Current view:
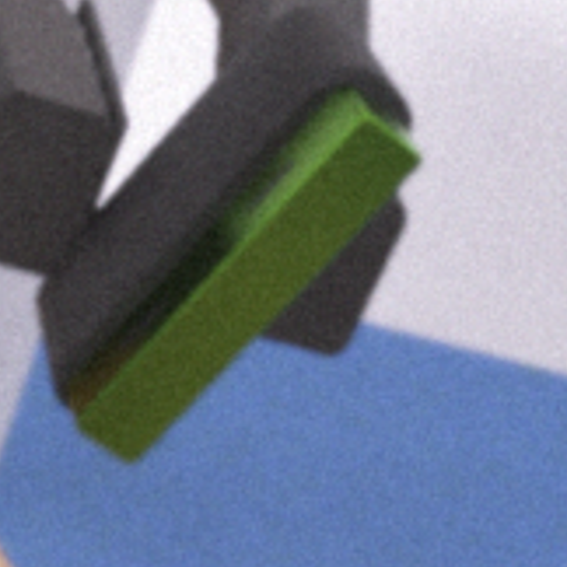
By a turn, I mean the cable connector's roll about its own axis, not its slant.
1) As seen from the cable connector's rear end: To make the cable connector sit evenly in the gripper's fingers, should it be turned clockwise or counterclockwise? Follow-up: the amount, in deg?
Clockwise, 20 deg

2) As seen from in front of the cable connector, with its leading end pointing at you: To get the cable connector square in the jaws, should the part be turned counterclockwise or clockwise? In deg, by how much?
Counterclockwise, 20 deg

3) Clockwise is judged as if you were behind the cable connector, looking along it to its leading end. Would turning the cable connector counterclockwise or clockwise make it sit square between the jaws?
Clockwise

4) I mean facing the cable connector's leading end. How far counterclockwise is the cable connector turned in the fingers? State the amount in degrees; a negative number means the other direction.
-20

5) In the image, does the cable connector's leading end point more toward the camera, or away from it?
Toward
